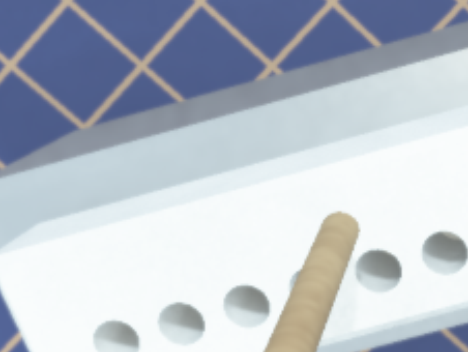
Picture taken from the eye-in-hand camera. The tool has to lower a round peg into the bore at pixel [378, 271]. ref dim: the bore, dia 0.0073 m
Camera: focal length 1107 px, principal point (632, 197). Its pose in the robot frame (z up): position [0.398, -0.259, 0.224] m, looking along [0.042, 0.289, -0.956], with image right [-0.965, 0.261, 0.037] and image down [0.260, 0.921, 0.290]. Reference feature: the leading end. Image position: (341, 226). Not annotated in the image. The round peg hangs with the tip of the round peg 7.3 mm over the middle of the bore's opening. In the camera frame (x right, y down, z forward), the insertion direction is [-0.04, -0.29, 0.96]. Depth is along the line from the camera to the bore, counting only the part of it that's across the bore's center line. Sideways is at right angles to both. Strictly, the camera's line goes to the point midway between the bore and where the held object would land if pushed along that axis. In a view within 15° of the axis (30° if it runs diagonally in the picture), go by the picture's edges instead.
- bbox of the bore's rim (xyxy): [354, 249, 402, 292]
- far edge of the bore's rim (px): (367, 289)
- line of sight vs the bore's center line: 23°
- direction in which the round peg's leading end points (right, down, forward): [-0.08, -0.38, 0.92]
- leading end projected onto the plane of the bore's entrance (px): (351, 211)
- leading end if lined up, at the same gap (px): (369, 288)
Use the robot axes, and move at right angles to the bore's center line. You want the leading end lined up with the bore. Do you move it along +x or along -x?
-x
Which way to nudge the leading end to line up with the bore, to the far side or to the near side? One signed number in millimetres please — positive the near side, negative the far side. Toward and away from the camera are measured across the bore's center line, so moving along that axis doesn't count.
-6
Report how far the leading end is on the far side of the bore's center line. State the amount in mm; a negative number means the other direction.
-6
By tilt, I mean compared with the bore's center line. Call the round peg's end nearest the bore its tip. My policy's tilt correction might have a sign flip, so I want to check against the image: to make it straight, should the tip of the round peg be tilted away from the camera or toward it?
The tip should be tilted away from the camera.
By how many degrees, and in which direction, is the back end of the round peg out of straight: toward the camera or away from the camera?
3°, away from the camera
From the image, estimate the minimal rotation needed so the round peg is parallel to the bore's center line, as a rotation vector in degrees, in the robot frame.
[6, 1, 0]
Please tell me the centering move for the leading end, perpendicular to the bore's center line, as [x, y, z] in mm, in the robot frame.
[-0.8, 10.3, 0.0]
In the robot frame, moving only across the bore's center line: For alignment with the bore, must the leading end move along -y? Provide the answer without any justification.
no
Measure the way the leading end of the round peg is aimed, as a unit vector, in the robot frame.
[0.01, -0.10, -0.99]
